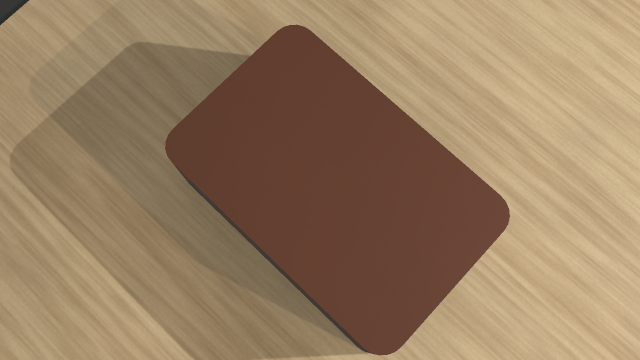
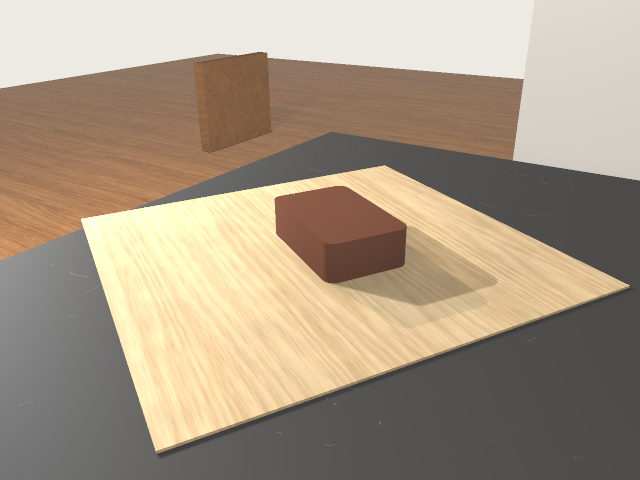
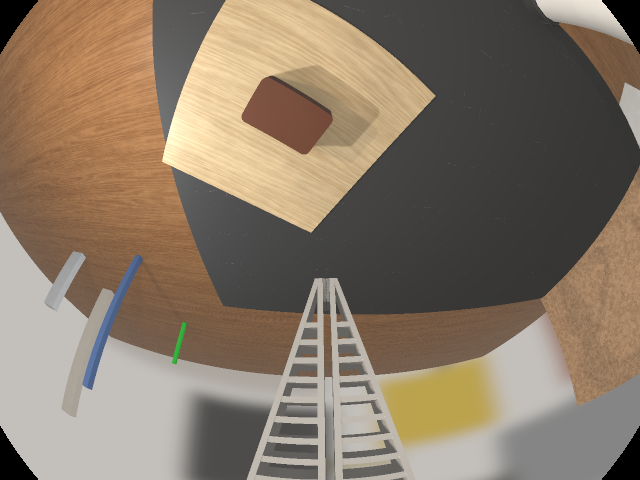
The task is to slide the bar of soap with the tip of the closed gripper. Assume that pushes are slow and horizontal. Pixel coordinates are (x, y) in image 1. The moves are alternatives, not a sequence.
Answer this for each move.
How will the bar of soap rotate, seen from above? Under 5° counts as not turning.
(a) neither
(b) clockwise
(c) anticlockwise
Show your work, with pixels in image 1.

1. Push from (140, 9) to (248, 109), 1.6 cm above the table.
Center of mass: (334, 189)
The line of the push goes through the center of mass.
That leaves almost no lever to turn it.
Answer: a

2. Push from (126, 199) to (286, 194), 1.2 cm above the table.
Center of mass: (334, 189)
Looking along the push, its line passes 0.1 cm right of the center of mass.
The fingertip meets that side 45° from head-on, so it slides along it, and the force ends up left of the center of mass.
That turns it clockwise.
Answer: b

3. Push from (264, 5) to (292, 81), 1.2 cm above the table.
Center of mass: (334, 189)
The line of the push goes through the center of mass.
That leaves almost no lever to turn it.
Answer: a
